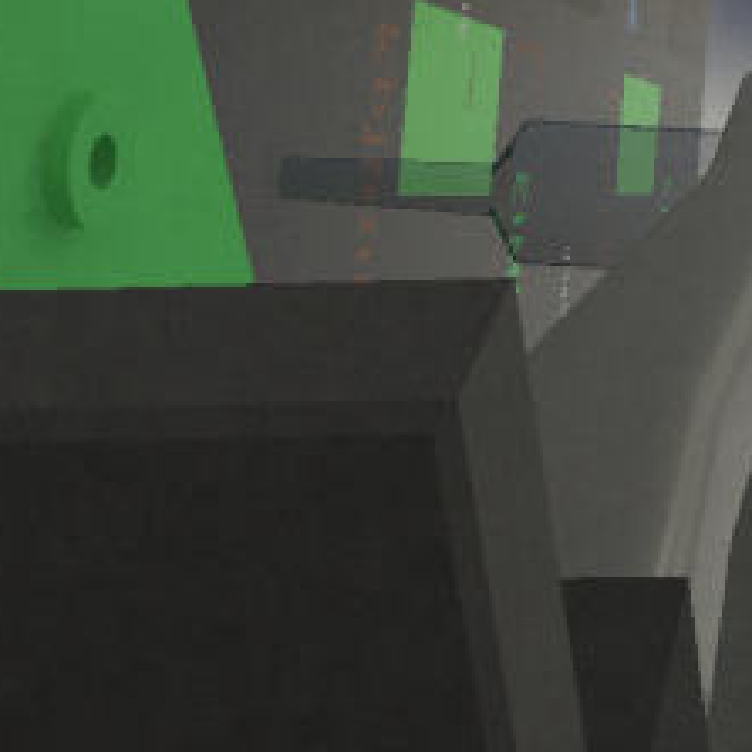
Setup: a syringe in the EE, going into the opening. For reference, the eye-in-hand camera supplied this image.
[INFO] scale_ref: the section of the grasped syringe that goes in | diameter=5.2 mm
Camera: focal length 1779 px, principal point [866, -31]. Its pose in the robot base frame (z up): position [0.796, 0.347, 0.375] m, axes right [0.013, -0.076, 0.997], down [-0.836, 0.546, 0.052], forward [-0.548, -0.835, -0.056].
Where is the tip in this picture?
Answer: [285, 178]
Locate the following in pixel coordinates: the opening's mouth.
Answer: [103, 161]
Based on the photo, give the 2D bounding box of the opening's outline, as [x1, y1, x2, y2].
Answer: [89, 133, 116, 189]
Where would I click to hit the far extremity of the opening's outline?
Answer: [116, 162]
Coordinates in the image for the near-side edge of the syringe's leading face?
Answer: [277, 177]
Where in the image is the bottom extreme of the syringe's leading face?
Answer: [283, 198]
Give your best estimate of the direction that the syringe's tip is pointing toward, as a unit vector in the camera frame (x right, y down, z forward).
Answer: [-1.00, -0.05, 0.06]
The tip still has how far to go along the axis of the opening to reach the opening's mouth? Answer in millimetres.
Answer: 19.3 mm
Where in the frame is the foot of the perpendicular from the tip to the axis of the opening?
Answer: [290, 172]
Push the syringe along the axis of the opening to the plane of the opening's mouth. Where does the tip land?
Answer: [97, 166]
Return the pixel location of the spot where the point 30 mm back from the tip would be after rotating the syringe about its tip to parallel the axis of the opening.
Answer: [582, 195]
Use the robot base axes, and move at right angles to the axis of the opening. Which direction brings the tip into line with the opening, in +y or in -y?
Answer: -y
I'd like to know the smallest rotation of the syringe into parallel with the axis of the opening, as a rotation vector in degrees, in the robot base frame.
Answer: [0, 0, 0]
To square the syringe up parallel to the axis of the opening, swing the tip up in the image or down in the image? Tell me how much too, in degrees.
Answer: 0°
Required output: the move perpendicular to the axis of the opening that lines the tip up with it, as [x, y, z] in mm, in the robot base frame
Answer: [-0.4, -1.2, 0.0]
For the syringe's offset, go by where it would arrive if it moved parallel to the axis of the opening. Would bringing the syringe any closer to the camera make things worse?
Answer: Yes
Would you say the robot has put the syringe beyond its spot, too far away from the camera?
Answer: No
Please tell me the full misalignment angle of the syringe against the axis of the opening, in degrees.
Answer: 0°
